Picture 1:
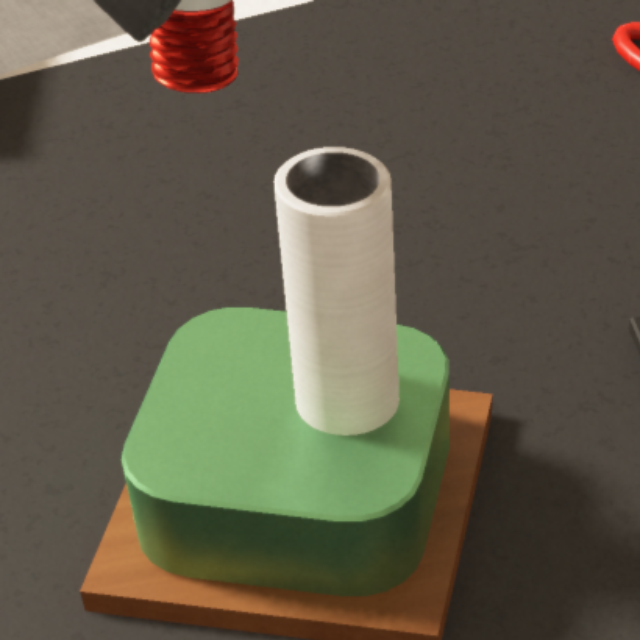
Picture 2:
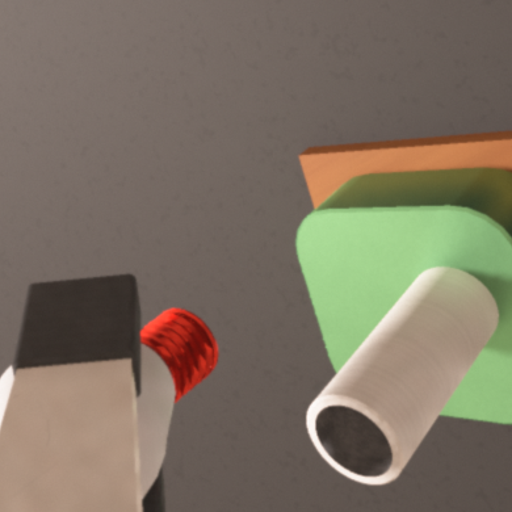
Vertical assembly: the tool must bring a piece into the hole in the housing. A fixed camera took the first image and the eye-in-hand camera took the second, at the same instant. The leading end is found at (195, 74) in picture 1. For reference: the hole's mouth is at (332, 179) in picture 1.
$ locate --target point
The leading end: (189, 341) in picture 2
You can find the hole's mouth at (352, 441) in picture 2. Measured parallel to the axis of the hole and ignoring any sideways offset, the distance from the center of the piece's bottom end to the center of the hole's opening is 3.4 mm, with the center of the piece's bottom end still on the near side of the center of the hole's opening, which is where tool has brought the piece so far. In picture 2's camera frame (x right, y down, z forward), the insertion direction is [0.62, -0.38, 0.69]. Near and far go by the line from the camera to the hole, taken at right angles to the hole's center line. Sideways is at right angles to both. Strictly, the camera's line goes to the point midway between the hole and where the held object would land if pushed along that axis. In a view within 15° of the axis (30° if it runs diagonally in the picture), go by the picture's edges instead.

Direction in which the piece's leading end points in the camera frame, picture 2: [0.62, -0.29, 0.73]
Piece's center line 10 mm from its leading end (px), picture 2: (156, 367)
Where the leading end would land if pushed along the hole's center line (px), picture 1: (198, 92)
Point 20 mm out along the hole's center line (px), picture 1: (324, 63)
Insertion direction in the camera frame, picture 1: [-0.04, 0.67, 0.74]
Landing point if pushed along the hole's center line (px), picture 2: (199, 331)

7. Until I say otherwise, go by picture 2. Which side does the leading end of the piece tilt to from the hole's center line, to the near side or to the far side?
Far side

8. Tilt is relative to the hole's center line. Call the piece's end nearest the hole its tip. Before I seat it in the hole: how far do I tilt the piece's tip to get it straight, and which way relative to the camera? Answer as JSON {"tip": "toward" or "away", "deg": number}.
{"tip": "toward", "deg": 5}
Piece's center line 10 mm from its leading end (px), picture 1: (191, 15)

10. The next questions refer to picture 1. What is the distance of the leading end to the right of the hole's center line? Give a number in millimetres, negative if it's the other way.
-19.6

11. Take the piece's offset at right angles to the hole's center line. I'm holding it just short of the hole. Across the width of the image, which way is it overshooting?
To the left.

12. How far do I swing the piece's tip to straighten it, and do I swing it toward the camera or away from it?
4°, away from the camera

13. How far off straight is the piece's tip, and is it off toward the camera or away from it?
4°, toward the camera
